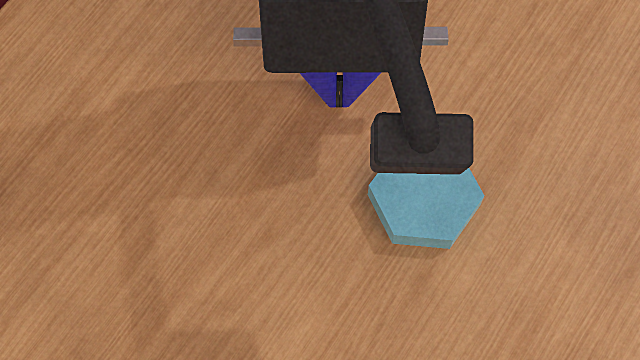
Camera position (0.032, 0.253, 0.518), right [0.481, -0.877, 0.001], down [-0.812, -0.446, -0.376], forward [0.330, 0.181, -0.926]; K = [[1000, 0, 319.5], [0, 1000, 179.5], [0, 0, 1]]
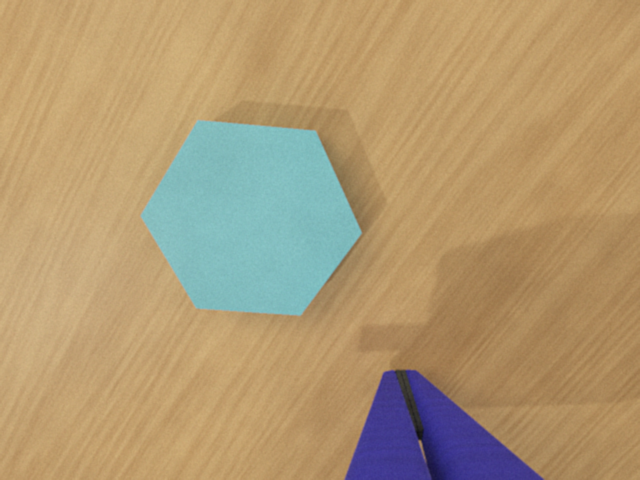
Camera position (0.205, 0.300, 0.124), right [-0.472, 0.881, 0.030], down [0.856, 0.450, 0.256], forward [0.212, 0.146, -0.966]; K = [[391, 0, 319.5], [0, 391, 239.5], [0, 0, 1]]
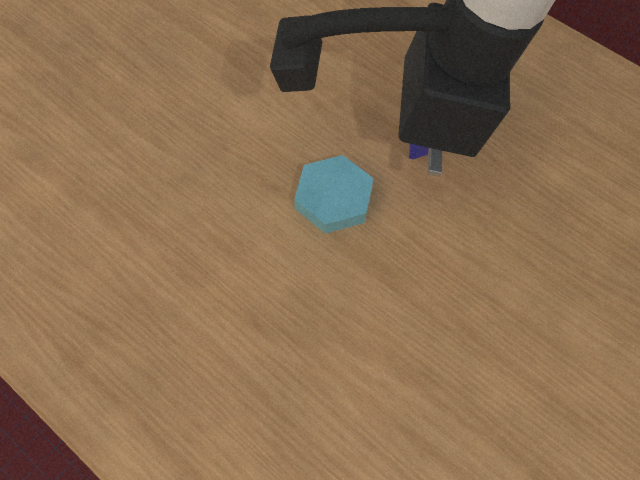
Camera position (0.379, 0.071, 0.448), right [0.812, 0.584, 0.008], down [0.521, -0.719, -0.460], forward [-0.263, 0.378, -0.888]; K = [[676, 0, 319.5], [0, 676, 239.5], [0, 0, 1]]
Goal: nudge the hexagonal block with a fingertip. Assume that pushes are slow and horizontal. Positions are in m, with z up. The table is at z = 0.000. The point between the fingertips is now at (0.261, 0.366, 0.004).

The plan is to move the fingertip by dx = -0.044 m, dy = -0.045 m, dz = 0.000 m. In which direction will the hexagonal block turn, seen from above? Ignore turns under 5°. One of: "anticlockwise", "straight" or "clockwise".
anticlockwise

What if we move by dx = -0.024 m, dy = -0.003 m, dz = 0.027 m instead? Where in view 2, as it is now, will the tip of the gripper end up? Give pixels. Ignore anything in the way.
(456, 358)
